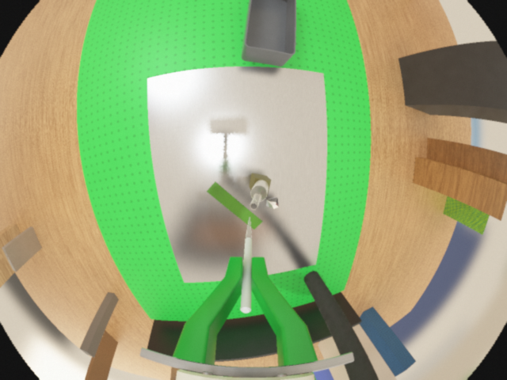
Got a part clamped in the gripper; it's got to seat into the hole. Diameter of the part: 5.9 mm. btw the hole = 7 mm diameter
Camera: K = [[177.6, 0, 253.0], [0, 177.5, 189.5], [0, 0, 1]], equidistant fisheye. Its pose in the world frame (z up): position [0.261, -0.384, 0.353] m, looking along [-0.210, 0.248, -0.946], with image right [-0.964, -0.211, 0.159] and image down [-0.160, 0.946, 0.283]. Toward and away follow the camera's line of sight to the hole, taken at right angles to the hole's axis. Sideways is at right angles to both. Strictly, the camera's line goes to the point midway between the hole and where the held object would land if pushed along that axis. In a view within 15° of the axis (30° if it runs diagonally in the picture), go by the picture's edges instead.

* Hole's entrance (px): (253, 206)
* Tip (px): (249, 217)
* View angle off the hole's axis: 20°
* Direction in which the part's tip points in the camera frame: [0.00, -0.32, 0.95]
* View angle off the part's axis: 27°
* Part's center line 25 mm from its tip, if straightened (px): (245, 226)
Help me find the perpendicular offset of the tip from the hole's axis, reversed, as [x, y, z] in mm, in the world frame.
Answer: [-0.7, -5.6, 0.2]
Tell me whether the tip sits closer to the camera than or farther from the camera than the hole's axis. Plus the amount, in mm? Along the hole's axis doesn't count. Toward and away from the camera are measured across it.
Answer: 5.7 mm farther
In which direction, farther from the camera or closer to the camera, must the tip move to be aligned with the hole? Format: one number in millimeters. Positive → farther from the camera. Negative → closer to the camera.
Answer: -5.7
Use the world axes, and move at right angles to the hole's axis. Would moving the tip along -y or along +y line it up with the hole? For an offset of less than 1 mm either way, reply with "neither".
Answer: -y
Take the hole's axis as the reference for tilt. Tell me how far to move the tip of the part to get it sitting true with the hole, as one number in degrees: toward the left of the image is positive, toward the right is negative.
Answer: -9°
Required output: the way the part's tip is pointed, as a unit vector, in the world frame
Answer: [-0.15, -0.07, -0.99]
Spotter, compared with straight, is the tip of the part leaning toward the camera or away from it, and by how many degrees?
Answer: Toward the camera, 3°
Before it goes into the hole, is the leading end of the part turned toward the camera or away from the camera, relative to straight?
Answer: toward
